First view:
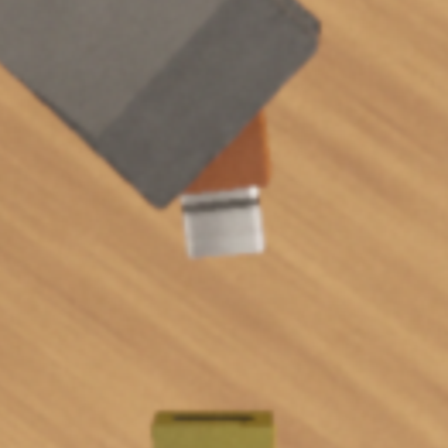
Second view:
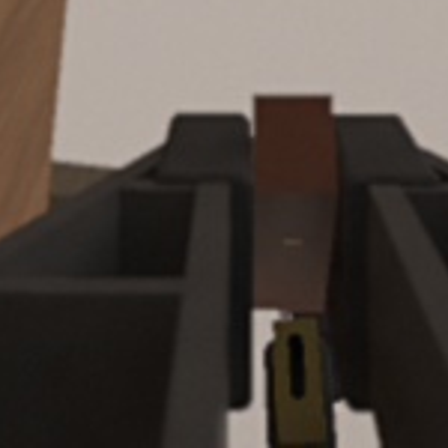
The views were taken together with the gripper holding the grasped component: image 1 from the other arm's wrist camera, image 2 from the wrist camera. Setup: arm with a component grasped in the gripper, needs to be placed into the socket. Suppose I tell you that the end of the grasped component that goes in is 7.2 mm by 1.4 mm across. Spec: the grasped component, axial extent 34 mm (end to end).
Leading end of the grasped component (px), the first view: (226, 253)
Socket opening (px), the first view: (213, 418)
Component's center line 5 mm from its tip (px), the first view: (219, 200)
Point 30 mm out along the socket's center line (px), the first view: (209, 93)
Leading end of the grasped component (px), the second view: (284, 289)
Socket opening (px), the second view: (296, 365)
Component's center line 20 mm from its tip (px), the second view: (289, 208)
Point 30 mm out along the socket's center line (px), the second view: (286, 228)
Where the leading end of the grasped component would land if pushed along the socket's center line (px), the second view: (289, 354)
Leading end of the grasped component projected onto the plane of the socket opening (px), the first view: (228, 416)
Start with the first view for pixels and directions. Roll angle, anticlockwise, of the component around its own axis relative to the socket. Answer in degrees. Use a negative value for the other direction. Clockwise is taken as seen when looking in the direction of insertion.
-2
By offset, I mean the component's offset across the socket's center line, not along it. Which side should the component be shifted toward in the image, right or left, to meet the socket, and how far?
Left, 1.4 mm
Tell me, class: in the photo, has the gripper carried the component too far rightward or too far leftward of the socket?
It has carried it too far rightward.
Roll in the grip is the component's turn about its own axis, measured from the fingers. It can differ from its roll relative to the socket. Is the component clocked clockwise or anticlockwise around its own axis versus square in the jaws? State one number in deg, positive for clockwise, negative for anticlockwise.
0
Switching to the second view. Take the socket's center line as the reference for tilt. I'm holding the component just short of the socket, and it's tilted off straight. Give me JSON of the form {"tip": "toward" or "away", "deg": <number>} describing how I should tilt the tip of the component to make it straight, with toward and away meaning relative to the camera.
{"tip": "toward", "deg": 6}
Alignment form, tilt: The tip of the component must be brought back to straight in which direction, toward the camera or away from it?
The tip must be brought back 6° toward the camera.
